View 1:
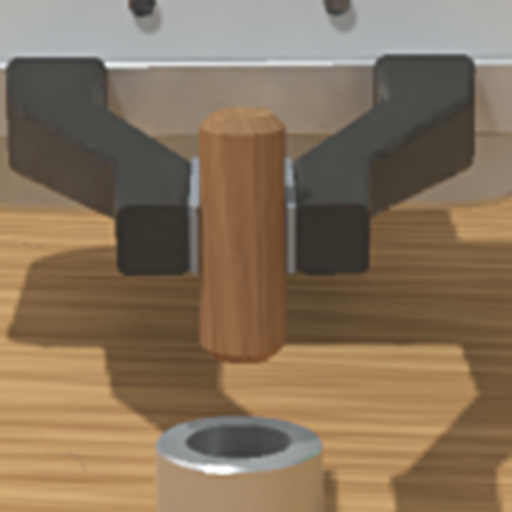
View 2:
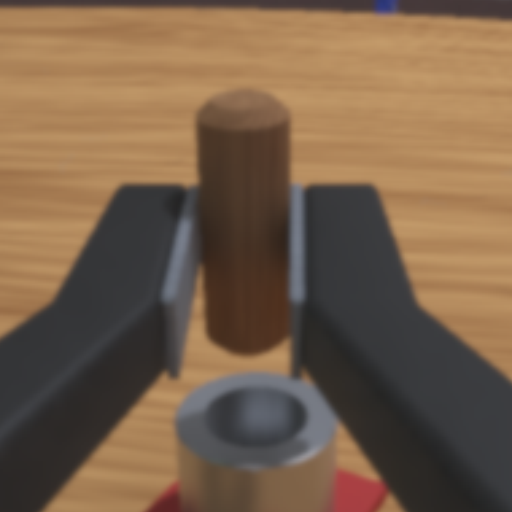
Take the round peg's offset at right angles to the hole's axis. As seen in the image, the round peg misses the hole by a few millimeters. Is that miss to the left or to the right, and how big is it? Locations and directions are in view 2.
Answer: To the left, 0.7 mm
